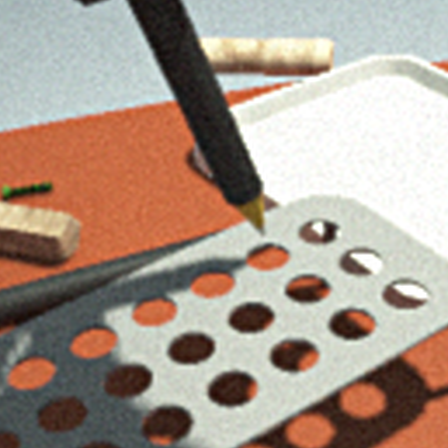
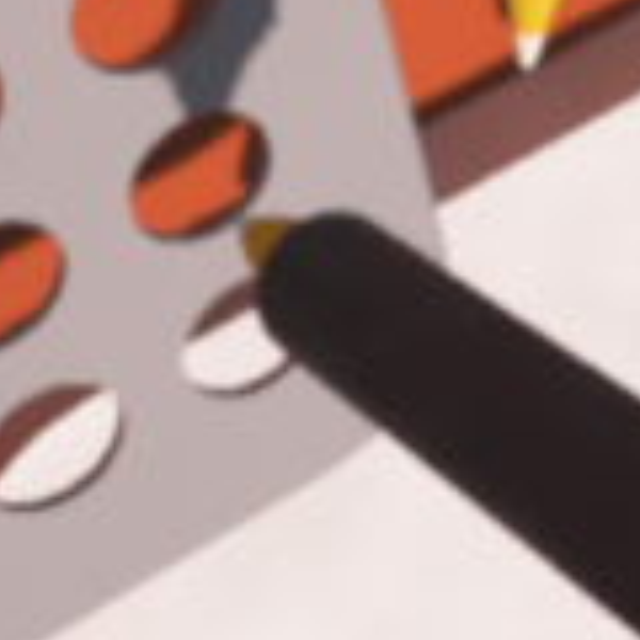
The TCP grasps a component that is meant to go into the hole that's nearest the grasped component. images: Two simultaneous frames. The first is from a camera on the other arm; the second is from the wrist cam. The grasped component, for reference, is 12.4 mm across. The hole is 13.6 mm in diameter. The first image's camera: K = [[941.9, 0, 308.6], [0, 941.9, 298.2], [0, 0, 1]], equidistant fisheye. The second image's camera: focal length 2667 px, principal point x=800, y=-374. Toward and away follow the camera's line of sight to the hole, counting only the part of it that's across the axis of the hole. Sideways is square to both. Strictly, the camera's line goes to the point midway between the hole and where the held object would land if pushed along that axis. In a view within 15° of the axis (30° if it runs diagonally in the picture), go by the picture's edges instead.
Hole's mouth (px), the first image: x=267, y=256
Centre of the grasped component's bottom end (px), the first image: x=264, y=235
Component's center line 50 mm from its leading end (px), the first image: x=203, y=105
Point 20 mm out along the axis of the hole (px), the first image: x=263, y=201
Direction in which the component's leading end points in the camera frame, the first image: [0.29, 0.64, 0.71]
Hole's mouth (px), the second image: x=201, y=177
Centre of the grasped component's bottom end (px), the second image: x=240, y=222
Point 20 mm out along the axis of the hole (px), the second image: x=300, y=302
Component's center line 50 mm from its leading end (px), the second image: x=508, y=416
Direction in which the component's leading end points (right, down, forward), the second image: [-0.55, -0.09, 0.83]
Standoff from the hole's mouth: 8.3 mm
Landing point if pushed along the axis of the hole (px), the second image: x=201, y=172
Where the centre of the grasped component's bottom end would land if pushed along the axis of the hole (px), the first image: x=265, y=257
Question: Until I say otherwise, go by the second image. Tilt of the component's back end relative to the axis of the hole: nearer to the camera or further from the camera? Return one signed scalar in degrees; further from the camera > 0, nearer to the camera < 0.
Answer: -16
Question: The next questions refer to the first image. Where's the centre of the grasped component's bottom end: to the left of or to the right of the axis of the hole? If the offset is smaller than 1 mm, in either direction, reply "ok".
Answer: ok
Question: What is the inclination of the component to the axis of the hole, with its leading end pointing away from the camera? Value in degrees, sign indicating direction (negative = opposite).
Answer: +7
